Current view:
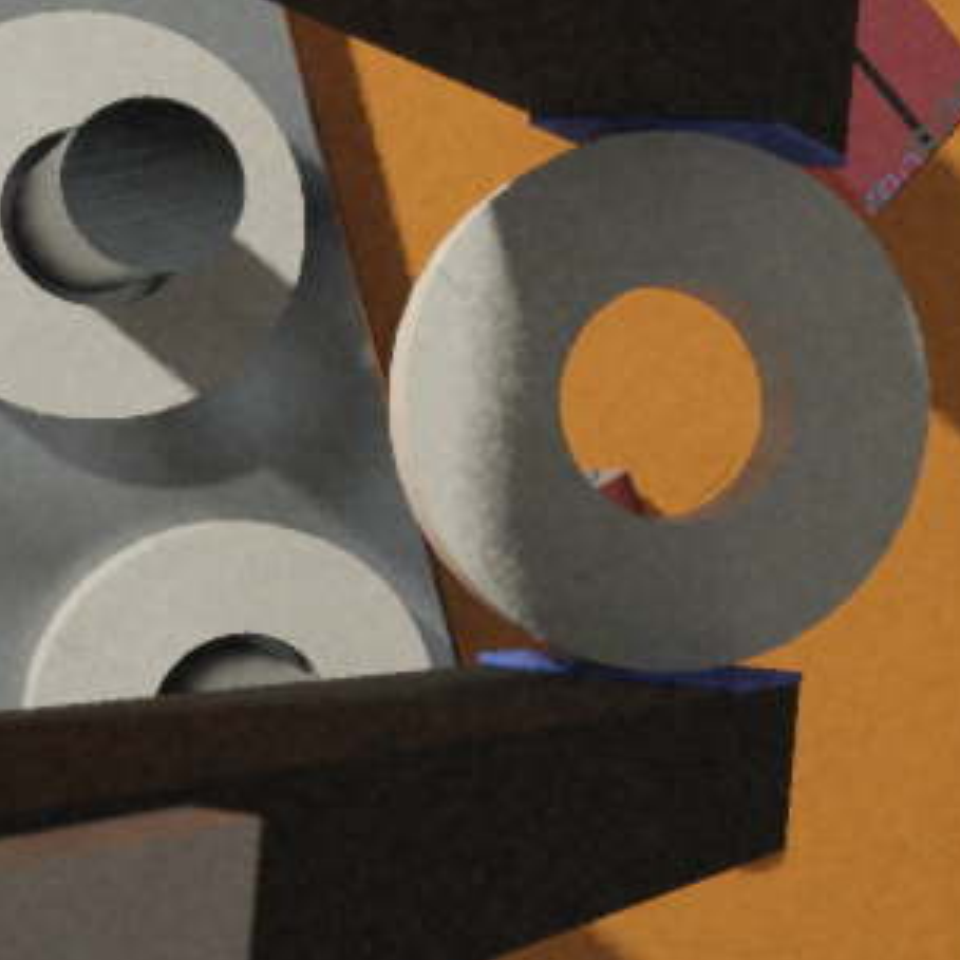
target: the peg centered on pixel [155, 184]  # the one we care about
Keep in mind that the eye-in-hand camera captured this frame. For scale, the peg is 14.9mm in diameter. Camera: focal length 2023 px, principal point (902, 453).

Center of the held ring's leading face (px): (651, 403)
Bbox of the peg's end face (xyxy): [61, 95, 245, 272]
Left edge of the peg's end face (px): (60, 180)
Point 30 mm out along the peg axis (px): (219, 148)
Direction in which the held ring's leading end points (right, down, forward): [-0.37, -0.01, 0.93]
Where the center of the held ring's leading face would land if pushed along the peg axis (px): (530, 400)
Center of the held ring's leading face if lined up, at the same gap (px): (220, 148)
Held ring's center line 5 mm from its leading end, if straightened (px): (675, 404)
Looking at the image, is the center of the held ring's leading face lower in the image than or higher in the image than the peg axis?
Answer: Lower
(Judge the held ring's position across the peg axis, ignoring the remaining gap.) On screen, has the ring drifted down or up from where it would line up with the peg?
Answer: Down
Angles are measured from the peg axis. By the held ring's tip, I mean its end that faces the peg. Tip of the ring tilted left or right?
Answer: Right
